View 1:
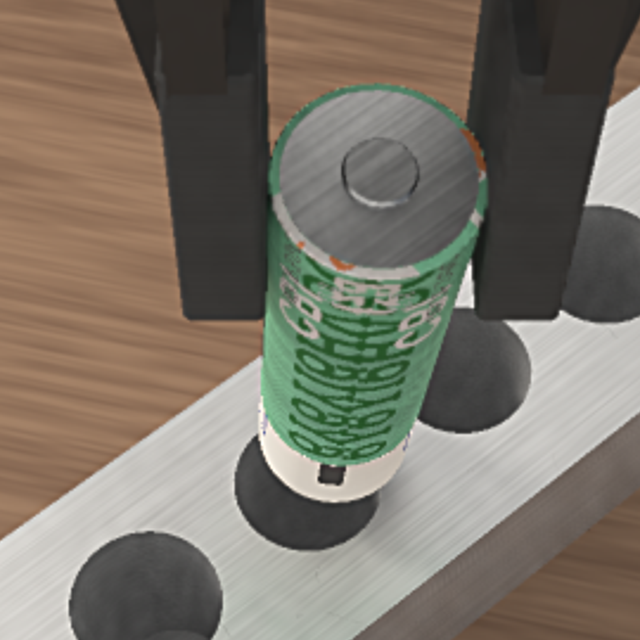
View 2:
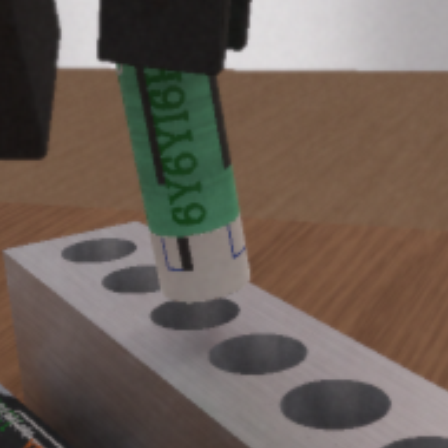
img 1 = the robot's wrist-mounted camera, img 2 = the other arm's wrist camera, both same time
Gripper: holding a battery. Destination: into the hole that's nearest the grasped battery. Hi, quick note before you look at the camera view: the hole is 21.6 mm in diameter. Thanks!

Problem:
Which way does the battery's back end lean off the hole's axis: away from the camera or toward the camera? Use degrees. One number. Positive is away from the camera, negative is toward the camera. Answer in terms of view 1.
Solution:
-5
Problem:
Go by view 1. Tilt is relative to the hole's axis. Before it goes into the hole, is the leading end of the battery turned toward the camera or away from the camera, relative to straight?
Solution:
away
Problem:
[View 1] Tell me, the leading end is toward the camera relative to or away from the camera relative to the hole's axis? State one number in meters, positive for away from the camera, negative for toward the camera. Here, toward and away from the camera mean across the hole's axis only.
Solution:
0.004
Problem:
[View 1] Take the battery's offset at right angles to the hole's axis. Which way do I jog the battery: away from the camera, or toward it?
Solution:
toward
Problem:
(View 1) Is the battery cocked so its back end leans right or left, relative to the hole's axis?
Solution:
right
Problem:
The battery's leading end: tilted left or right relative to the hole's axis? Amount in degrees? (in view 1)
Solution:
left, 3 degrees
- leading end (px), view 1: [333, 431]
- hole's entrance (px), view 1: [308, 481]
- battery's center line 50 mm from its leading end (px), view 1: [362, 272]
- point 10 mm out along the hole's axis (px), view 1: [308, 453]
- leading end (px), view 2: [206, 284]
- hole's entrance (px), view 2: [194, 312]
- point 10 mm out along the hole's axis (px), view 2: [191, 273]
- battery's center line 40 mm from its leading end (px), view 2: [175, 117]
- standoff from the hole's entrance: 0.009 m
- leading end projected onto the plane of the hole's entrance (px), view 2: [208, 318]
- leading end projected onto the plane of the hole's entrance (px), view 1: [332, 456]
